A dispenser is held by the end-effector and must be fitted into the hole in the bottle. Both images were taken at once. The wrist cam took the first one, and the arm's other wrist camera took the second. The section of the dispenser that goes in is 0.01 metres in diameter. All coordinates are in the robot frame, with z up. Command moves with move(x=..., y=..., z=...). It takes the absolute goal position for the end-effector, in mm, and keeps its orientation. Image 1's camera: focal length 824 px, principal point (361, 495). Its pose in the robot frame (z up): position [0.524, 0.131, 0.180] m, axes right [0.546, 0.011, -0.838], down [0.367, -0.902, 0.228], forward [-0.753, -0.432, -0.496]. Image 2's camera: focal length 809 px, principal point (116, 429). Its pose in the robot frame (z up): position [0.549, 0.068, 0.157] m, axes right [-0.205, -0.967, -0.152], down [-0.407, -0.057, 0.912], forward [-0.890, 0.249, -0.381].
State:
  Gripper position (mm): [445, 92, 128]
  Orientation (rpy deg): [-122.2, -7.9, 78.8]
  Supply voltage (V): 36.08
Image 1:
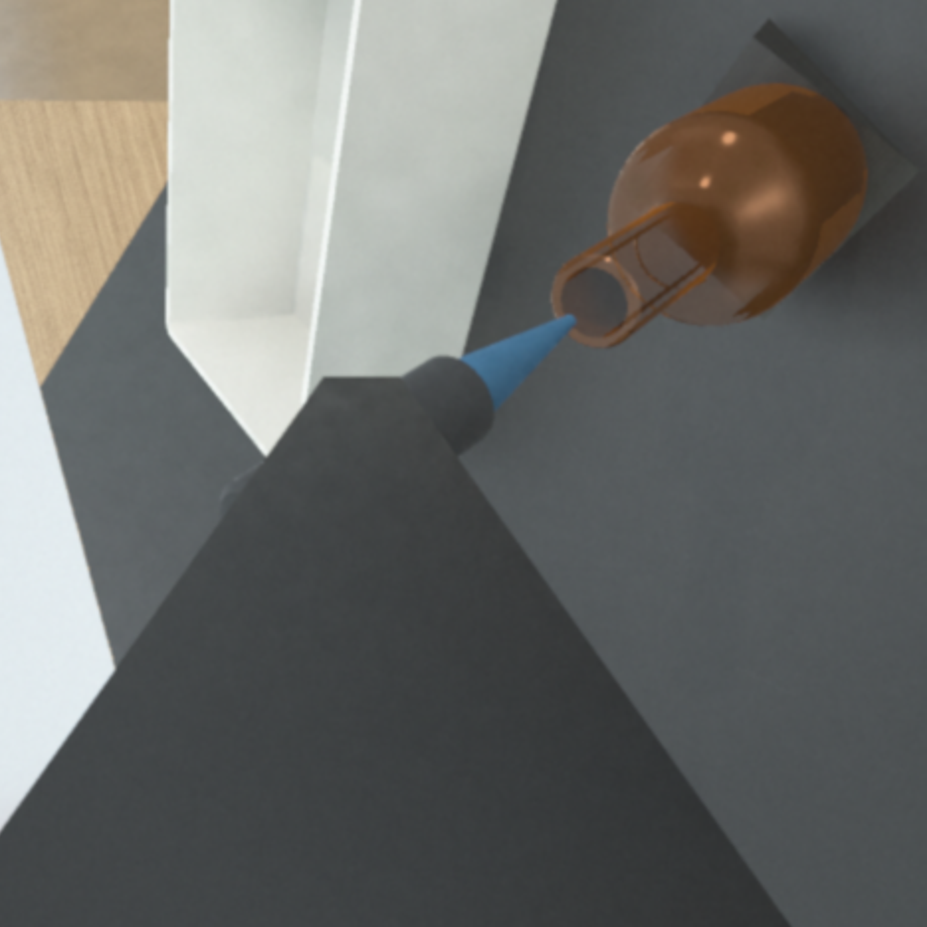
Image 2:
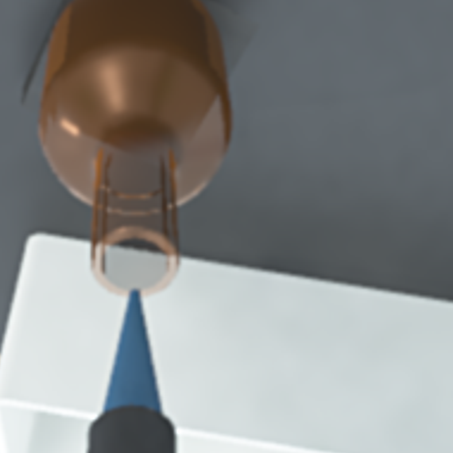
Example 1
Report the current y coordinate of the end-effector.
92 mm
